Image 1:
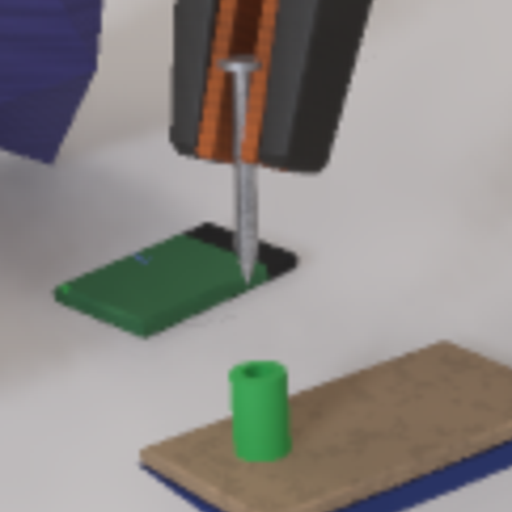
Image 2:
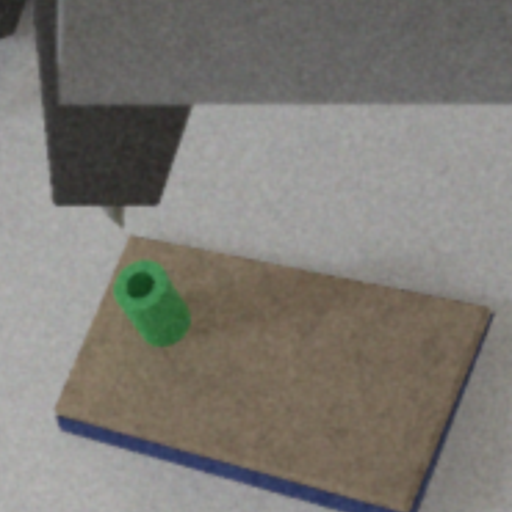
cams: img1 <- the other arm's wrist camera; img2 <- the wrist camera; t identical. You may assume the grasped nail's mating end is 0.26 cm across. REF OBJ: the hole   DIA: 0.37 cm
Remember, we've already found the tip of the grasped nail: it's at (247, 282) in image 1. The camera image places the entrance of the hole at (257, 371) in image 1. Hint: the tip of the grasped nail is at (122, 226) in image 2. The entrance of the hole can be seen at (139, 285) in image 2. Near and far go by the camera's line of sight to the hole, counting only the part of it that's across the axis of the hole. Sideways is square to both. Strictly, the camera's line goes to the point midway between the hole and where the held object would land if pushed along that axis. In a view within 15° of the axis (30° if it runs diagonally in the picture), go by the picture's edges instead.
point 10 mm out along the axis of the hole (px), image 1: (252, 291)
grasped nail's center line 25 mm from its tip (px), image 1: (243, 71)
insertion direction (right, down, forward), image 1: [0.06, 0.97, 0.23]
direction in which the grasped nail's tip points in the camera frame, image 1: [0.02, 0.99, 0.12]
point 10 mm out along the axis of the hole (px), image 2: (111, 242)
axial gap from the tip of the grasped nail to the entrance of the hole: 10.4 mm
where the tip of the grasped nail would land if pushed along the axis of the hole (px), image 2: (151, 272)
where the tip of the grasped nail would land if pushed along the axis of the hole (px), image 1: (253, 365)
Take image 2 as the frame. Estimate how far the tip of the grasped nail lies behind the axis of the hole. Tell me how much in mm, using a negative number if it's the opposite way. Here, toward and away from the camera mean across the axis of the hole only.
0.6
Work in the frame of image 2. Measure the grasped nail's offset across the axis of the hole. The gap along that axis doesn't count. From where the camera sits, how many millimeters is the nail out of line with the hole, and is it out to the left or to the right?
2.0 mm, to the right
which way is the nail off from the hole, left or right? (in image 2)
right
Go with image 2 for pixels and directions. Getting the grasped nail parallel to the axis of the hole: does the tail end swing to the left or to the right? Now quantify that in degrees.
left, 6.4°
